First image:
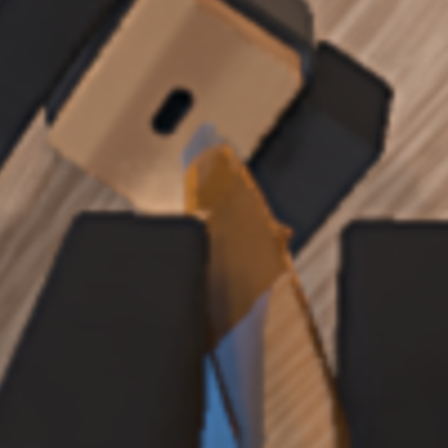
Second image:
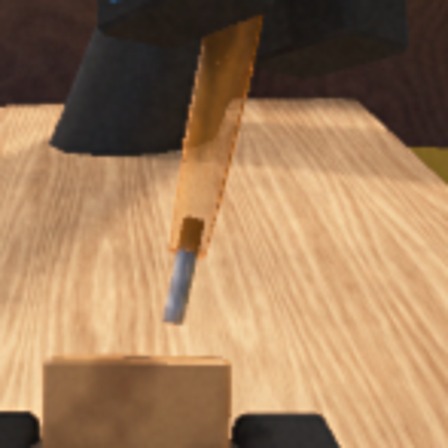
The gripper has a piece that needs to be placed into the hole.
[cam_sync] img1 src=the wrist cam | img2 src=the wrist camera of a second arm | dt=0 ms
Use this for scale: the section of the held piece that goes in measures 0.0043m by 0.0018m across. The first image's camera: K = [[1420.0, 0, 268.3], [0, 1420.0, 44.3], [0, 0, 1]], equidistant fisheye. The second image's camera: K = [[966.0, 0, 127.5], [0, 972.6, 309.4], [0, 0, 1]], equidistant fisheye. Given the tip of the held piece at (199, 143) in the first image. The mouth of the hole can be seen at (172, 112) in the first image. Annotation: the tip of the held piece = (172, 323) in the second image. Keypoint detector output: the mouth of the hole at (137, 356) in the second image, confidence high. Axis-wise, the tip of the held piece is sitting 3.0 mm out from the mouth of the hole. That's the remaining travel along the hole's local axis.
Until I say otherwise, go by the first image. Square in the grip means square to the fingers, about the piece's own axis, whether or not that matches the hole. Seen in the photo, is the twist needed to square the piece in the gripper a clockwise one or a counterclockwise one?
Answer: It's a counterclockwise twist.
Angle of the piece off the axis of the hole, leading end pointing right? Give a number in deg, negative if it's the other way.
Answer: -11
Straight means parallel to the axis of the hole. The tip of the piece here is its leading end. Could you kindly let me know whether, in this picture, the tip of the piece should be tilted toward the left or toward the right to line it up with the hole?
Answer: The tip should be tilted toward the right.
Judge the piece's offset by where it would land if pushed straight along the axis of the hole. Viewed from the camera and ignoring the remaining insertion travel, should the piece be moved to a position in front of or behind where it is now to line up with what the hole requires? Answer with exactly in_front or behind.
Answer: in_front
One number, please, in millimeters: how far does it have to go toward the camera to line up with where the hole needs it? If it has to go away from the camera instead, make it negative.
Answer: +1.3 mm
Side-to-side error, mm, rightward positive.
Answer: 2.9 mm
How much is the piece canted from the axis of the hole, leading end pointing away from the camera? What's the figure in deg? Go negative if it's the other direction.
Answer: -3
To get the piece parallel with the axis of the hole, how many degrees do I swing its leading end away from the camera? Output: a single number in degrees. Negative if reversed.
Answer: 3
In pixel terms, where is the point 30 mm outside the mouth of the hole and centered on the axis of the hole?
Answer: (136, 230)
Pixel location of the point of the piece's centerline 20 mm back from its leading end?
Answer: (232, 248)
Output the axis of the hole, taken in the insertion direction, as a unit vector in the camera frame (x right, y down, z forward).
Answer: [0.01, -0.21, 0.98]
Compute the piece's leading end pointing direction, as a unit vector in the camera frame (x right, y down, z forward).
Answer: [-0.16, -0.30, 0.94]
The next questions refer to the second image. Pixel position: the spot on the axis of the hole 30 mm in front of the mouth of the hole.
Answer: (139, 29)
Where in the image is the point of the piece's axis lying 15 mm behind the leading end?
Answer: (206, 160)
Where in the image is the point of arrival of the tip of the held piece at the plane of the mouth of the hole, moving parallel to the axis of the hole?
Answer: (172, 357)
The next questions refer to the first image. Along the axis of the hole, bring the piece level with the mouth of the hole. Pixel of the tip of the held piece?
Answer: (201, 134)
